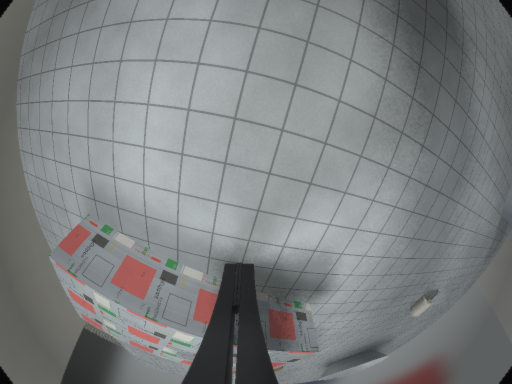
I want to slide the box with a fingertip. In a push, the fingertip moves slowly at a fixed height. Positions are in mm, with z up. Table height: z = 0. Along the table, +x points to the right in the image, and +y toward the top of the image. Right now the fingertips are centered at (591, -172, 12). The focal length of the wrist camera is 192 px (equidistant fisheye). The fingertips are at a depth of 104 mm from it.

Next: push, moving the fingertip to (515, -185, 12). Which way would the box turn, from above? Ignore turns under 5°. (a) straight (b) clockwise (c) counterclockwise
c

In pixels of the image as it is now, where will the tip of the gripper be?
(135, 270)

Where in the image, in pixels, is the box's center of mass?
(179, 325)
